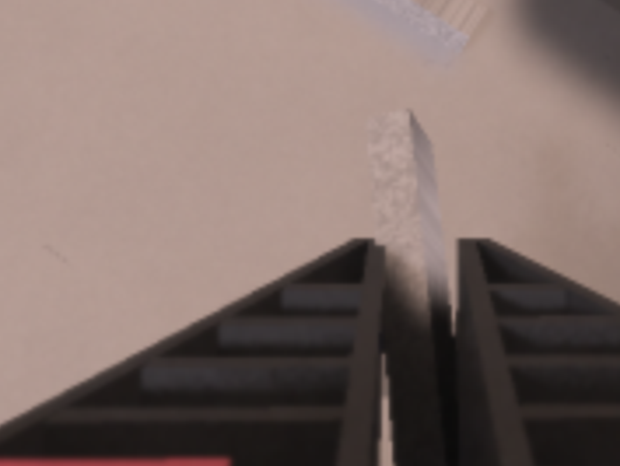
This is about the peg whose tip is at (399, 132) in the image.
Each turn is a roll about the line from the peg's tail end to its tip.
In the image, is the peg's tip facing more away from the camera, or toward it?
Away
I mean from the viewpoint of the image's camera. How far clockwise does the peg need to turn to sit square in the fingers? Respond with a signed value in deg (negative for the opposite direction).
+18
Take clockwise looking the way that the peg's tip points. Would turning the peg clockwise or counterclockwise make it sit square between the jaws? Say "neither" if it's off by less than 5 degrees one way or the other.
Clockwise
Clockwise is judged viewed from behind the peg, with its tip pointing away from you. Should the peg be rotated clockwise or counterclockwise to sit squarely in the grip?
Clockwise
